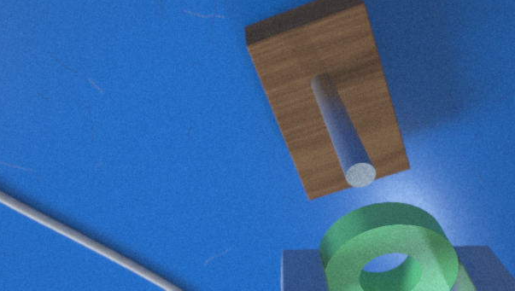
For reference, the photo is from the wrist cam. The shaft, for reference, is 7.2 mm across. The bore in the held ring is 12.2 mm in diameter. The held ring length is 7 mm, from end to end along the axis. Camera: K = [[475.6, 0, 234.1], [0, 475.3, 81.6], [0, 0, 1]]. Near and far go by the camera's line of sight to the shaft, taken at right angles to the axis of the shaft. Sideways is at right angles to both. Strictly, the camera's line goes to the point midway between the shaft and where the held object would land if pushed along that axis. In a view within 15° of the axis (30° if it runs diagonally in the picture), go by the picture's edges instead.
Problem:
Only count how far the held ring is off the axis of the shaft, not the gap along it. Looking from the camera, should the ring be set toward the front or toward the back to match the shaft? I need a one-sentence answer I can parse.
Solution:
It should be set toward the front.

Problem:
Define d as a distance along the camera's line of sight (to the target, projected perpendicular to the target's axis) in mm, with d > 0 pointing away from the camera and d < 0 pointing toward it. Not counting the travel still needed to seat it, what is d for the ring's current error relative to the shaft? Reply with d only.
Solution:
4.6

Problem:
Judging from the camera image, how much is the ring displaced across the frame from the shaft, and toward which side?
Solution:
2.3 mm toward the left

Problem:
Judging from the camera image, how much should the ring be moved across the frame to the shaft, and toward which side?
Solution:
2.3 mm toward the right

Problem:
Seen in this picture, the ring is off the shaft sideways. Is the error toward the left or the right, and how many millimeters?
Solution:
Toward the left, 2.3 mm
